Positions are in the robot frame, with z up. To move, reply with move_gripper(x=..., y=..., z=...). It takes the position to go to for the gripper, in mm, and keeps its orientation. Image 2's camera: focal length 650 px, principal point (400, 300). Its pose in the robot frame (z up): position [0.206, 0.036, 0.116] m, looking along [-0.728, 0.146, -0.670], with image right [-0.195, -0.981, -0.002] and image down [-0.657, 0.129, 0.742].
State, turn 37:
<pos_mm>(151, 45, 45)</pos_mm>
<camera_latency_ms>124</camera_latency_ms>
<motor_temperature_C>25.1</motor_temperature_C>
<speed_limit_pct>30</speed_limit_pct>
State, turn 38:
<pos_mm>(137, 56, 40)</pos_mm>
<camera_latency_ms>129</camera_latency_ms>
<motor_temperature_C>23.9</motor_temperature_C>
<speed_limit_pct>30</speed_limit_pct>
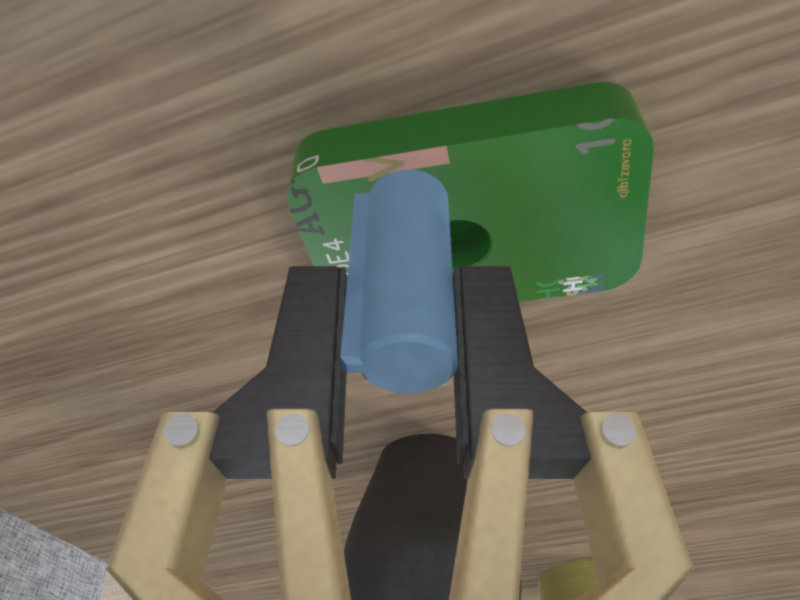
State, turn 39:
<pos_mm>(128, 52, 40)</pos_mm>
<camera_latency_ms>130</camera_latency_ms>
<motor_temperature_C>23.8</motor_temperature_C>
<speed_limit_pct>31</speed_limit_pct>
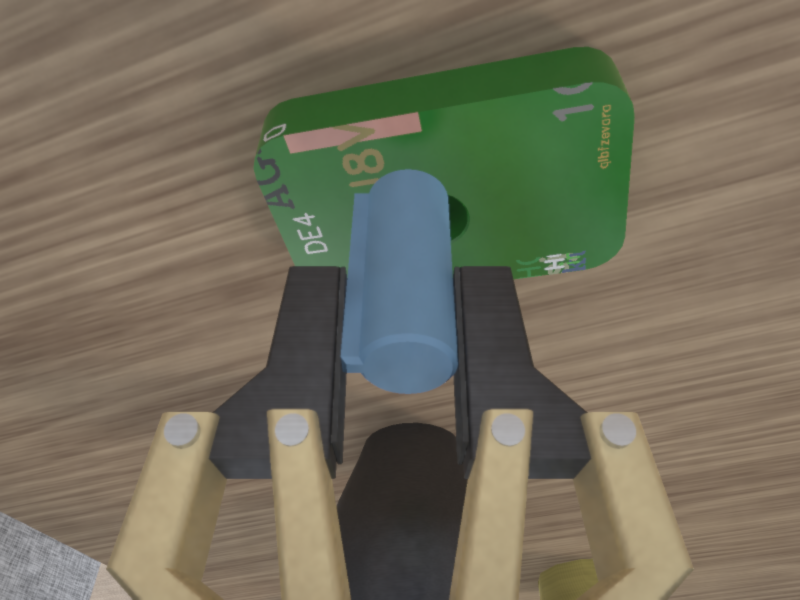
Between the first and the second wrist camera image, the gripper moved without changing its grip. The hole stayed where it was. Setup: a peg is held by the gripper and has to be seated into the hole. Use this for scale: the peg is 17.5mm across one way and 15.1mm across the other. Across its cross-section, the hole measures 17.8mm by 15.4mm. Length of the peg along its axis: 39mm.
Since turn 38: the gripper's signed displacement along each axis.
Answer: (-9, -4, 0)

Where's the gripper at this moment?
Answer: (128, 52, 40)

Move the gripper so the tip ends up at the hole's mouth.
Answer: move_gripper(x=109, y=50, z=26)
